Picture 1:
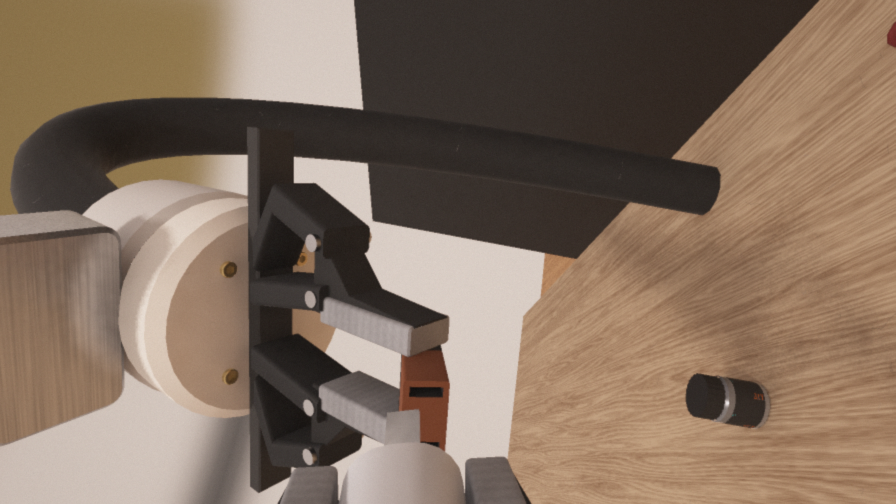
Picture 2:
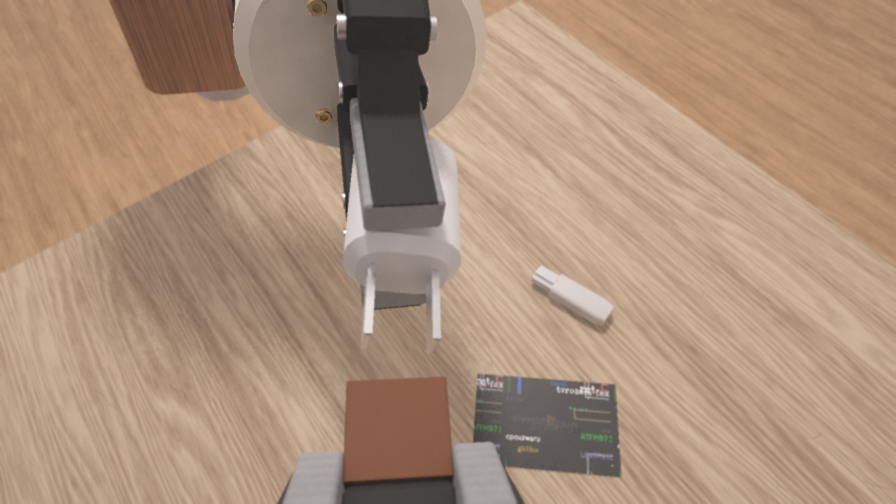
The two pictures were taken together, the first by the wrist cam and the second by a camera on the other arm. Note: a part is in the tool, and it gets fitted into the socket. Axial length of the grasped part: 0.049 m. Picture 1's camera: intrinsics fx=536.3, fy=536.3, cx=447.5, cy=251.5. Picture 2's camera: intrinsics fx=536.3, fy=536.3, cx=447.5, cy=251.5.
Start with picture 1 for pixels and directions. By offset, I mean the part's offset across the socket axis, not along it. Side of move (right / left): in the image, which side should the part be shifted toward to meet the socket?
Right

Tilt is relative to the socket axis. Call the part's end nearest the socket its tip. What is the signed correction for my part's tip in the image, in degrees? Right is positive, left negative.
-2.3°

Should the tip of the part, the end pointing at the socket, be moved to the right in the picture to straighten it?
No

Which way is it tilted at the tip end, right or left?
right

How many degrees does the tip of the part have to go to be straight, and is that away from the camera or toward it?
2.3°, away from the camera

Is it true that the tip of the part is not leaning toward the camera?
No

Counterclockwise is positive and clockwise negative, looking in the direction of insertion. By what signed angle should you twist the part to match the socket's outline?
-8.9°

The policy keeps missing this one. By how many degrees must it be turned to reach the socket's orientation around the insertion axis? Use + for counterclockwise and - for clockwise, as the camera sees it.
-8.9°

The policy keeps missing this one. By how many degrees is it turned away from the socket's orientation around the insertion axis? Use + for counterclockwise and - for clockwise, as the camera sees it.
8.9°

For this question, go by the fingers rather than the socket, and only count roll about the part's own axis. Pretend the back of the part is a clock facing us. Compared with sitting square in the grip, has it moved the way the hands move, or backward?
It has moved backward, 5.1°.
